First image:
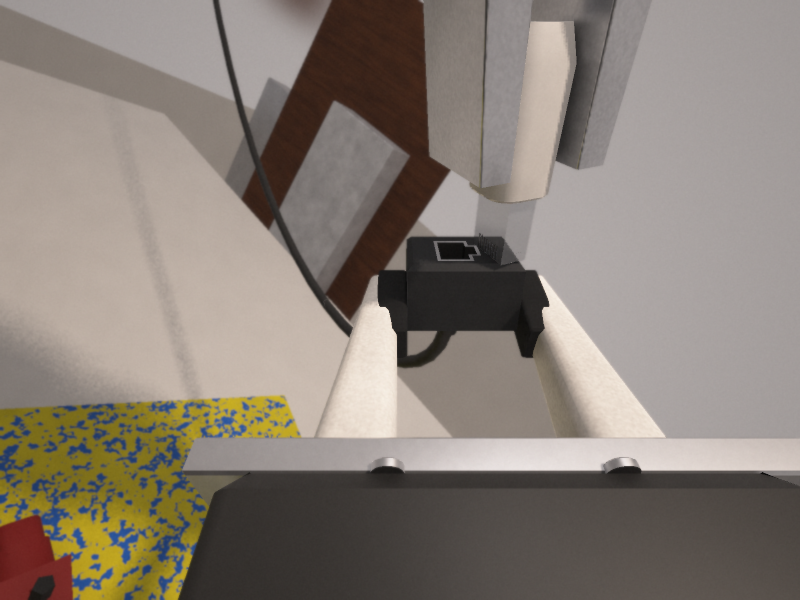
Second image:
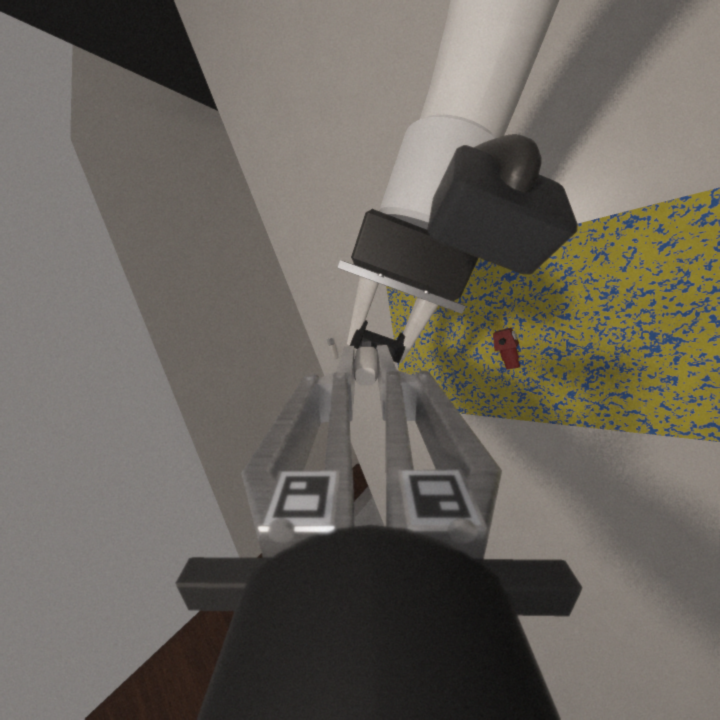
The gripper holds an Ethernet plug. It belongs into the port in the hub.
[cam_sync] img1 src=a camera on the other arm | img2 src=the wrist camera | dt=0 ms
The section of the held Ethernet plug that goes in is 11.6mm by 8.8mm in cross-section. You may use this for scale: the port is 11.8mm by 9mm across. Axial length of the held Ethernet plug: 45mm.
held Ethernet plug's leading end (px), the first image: (497, 252)
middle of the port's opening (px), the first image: (452, 250)
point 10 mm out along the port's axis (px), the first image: (455, 210)
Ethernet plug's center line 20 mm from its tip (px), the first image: (511, 167)
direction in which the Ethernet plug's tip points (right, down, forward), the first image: [0.00, 0.82, 0.57]
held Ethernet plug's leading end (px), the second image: (367, 348)
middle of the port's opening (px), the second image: (378, 356)
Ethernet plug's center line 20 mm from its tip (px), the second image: (366, 359)
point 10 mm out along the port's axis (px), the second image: (378, 363)
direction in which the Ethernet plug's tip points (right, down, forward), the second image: [0.07, -0.39, 0.92]
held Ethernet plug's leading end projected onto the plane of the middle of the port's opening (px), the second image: (367, 348)
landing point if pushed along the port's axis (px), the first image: (497, 255)
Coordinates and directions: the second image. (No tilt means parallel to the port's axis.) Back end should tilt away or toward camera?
away
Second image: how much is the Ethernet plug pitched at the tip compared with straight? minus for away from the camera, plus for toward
-6.8°
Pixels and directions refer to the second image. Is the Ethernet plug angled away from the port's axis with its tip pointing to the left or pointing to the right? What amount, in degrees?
1.9 degrees left
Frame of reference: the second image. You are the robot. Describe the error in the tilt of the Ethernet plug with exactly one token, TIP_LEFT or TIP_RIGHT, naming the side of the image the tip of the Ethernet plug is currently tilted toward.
TIP_LEFT
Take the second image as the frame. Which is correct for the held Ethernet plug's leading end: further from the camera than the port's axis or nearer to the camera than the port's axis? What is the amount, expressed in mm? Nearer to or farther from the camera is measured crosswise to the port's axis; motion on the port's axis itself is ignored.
5.9 mm nearer
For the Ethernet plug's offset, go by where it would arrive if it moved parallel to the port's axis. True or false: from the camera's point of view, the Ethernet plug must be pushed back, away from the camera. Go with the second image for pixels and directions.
True
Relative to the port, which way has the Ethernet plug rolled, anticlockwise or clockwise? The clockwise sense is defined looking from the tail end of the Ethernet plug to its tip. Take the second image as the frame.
anticlockwise
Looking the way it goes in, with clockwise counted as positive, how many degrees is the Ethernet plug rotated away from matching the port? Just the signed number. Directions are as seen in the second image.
-23.2
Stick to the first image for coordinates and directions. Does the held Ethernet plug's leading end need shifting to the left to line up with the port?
yes
